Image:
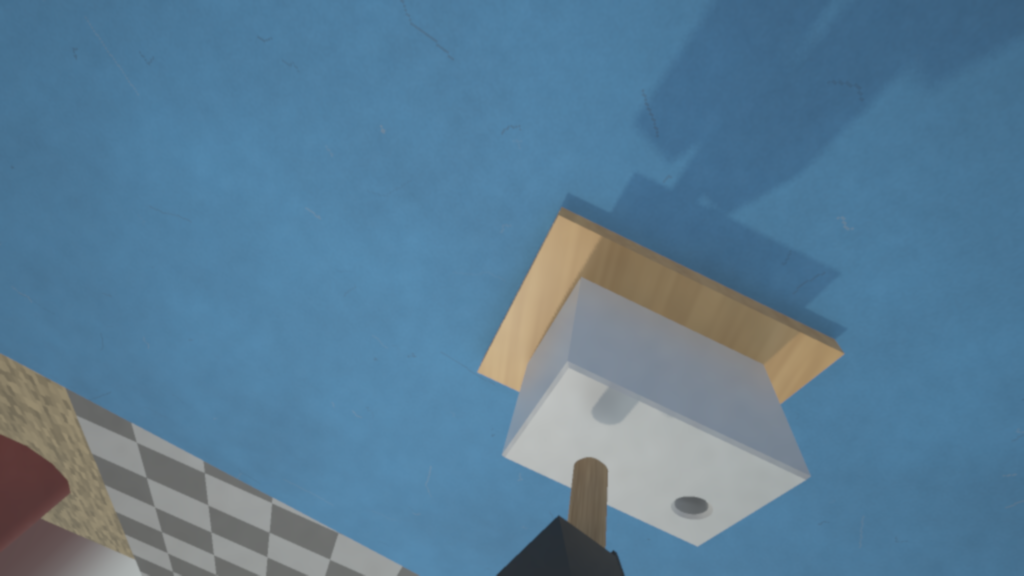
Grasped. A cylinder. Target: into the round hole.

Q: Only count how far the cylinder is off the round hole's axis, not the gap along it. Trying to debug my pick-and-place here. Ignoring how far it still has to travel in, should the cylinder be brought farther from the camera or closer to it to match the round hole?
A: Farther
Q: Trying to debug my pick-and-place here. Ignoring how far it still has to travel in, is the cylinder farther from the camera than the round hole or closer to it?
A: Closer
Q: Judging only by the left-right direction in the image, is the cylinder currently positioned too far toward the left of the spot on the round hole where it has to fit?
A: Yes
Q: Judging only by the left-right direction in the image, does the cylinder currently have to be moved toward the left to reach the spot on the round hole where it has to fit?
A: No
